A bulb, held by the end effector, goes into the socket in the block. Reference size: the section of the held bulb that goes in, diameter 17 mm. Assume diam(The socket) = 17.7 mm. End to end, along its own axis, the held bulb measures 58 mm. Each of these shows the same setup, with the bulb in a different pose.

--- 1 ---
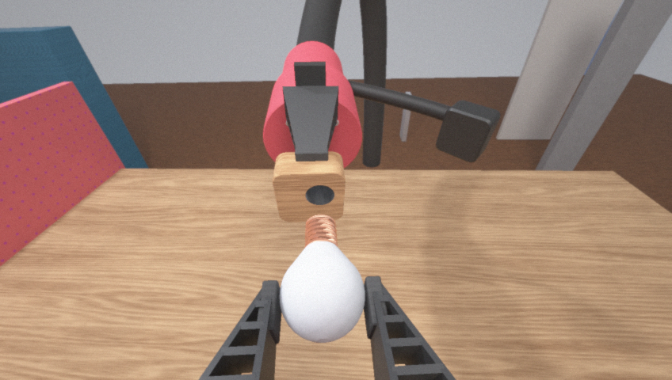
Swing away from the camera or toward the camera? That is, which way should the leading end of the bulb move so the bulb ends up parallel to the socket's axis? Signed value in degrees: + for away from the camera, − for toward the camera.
0
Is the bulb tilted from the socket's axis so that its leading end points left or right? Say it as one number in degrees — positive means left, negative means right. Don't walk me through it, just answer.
0
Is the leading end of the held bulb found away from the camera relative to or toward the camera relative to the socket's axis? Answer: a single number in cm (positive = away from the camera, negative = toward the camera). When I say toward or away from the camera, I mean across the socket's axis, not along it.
0.00

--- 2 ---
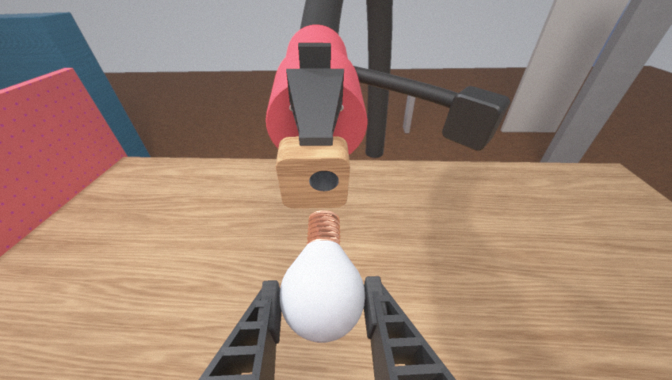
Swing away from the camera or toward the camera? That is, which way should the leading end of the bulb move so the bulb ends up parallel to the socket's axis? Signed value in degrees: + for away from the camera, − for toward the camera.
+6
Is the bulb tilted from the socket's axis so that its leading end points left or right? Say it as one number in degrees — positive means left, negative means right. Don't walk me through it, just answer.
-2
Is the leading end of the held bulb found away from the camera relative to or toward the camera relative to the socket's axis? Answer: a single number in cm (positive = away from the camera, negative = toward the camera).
+0.23

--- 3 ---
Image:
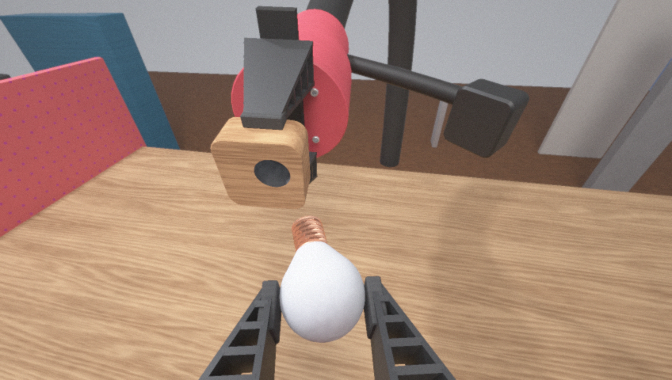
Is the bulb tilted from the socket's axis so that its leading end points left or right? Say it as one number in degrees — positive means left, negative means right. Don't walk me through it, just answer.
+19
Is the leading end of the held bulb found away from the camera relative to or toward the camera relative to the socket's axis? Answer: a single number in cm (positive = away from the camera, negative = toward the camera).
+2.53

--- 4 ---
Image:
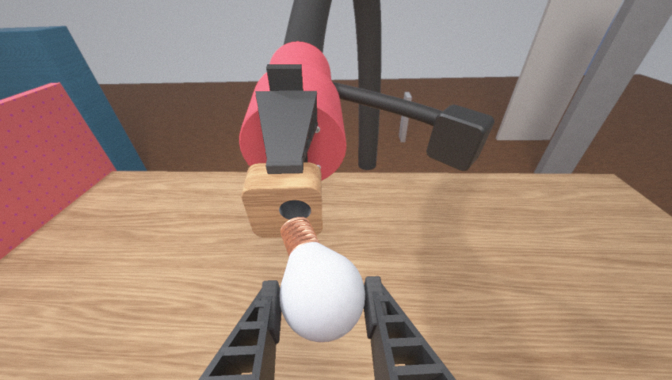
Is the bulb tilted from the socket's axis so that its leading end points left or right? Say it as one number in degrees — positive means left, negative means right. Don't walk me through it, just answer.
+21
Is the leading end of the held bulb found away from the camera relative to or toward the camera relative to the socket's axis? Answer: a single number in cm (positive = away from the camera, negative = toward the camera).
+0.28

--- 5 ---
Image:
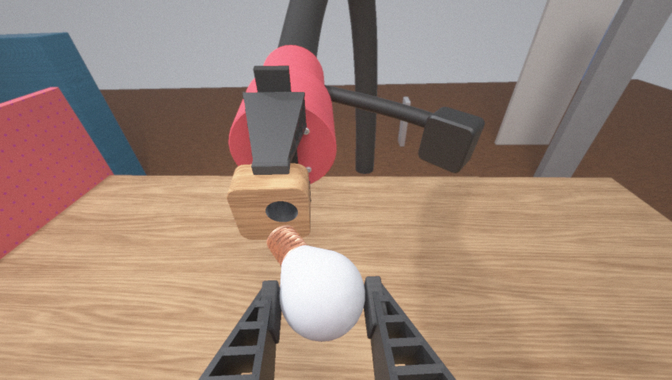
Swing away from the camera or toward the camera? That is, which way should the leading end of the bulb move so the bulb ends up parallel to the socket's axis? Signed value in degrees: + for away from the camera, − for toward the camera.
-10
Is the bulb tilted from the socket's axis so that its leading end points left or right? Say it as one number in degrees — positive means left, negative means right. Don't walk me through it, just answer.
+33
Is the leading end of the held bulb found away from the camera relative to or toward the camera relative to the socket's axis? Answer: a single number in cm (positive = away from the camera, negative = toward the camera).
+0.65

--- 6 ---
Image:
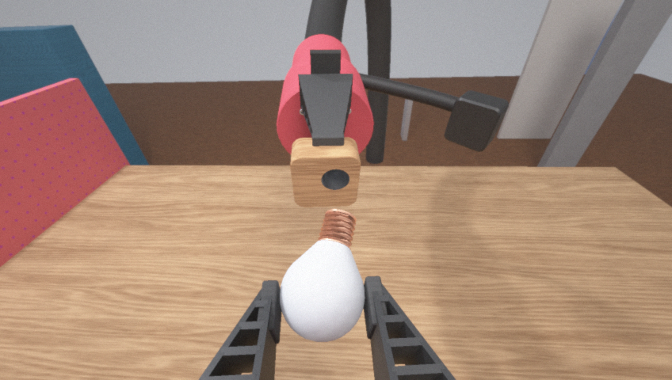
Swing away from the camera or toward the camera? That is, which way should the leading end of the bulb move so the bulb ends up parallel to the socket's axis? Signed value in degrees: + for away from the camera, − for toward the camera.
+13
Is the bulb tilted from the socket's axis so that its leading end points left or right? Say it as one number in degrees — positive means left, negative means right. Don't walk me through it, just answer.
-17
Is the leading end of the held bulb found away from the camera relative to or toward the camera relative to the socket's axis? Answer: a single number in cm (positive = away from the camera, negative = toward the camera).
-0.48

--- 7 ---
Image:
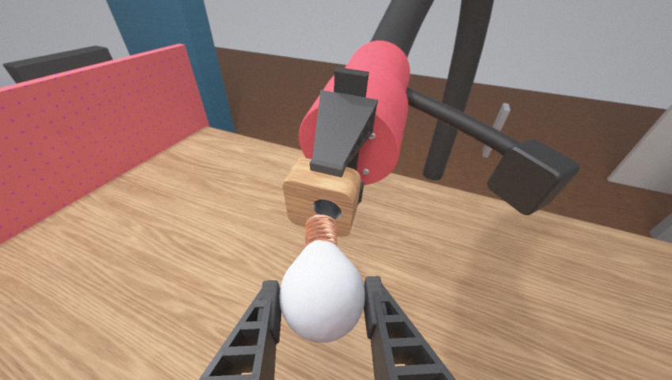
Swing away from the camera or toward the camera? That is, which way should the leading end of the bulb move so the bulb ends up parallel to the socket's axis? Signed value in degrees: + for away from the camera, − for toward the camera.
-7
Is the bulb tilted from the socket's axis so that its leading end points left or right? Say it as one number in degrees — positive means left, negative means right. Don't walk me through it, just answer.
+19
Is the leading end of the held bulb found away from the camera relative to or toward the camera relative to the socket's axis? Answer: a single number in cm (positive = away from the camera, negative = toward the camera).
-0.18

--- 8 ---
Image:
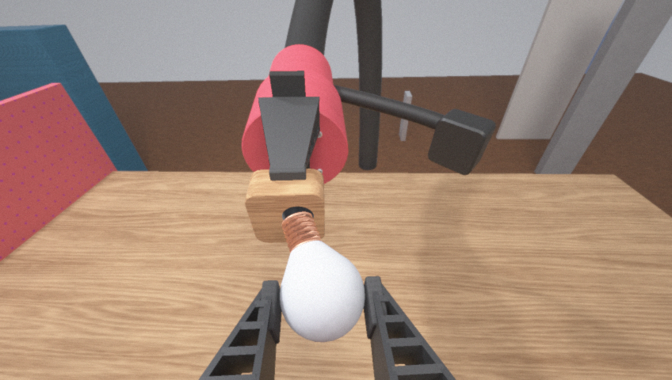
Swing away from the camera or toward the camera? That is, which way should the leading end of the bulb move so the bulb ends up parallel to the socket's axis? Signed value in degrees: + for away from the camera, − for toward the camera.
+9
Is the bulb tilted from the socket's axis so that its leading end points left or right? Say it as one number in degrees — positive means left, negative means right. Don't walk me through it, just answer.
+20
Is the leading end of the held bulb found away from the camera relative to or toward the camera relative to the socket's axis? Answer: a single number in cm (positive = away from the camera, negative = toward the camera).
-0.60
